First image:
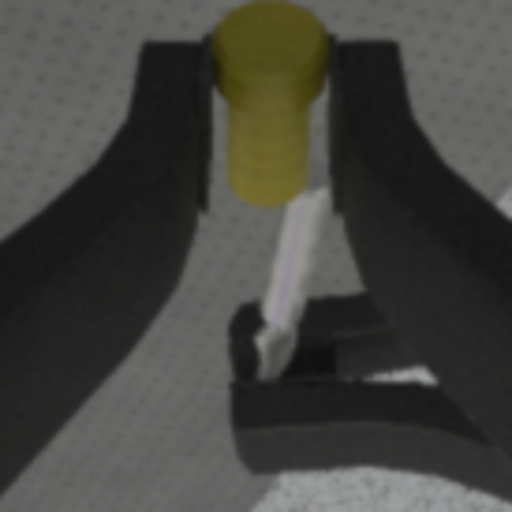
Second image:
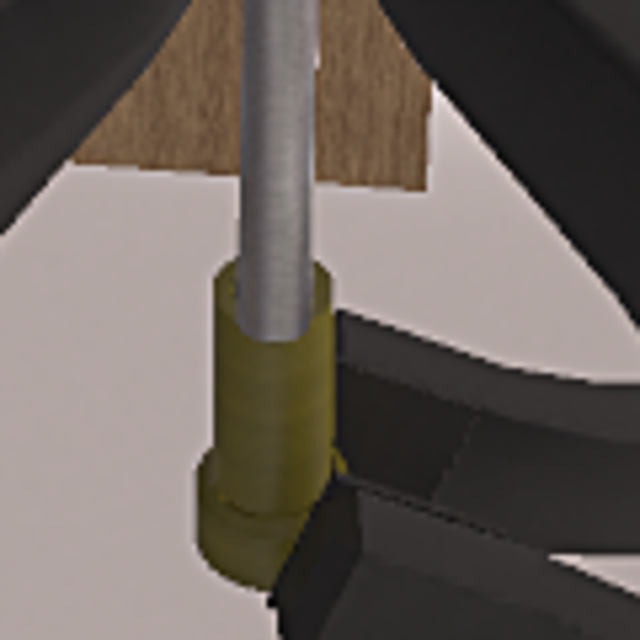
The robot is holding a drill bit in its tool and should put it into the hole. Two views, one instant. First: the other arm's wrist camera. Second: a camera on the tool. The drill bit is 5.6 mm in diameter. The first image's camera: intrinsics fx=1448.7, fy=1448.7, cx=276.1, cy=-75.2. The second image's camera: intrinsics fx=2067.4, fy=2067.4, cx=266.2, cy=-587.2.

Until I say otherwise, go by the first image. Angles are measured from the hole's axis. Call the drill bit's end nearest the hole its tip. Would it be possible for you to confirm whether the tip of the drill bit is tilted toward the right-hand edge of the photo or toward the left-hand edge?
It is tilted toward the right-hand edge.
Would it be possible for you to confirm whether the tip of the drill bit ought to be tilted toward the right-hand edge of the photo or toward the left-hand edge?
It ought to be tilted toward the left-hand edge.
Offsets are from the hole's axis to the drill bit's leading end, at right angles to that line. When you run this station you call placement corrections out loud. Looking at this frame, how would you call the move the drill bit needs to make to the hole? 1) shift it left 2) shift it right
1
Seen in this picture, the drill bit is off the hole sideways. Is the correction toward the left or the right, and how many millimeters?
Toward the left, 5.2 mm
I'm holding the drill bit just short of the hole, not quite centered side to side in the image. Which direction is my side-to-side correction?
Leftward.
